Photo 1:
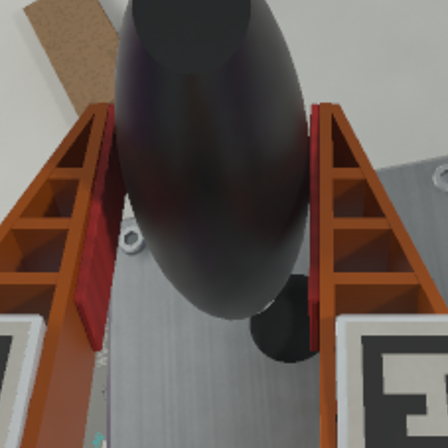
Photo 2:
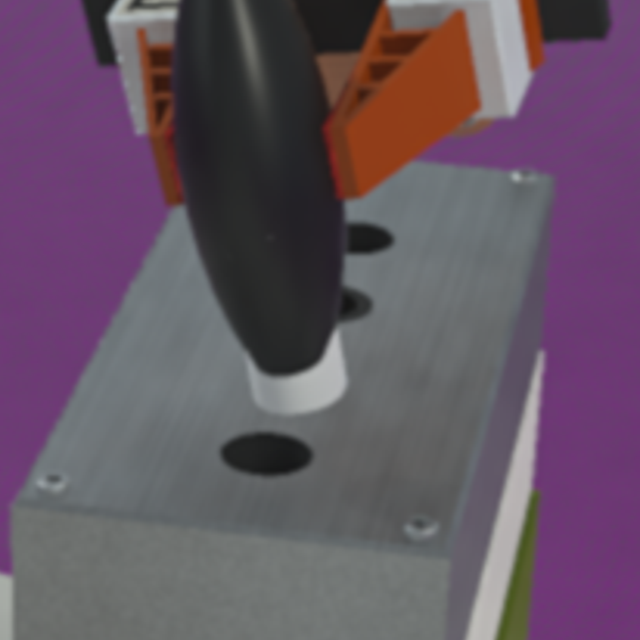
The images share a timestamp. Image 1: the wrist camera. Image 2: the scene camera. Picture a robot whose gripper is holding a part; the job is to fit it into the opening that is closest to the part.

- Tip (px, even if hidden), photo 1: (237, 276)
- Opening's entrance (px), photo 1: (292, 317)
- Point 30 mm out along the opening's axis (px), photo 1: (248, 253)
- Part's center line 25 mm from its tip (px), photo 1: (225, 204)
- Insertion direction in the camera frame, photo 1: [0.19, 0.55, 0.82]
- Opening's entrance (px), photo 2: (266, 454)
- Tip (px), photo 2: (300, 392)
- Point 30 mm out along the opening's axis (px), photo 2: (273, 285)
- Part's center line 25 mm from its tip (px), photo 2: (275, 250)
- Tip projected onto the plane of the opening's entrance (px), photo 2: (297, 468)
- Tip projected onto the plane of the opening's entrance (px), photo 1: (258, 303)
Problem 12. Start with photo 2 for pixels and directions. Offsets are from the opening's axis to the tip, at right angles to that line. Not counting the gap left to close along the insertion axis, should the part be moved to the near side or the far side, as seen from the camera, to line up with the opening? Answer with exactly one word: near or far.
far
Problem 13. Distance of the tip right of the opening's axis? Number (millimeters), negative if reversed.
+5
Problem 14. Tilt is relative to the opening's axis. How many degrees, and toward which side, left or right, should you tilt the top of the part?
11 degrees, right
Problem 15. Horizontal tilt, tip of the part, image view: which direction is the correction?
Left
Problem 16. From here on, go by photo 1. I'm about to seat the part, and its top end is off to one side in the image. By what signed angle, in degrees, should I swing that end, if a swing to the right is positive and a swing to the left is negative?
-11°
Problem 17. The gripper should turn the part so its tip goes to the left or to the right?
So the tip goes to the right.
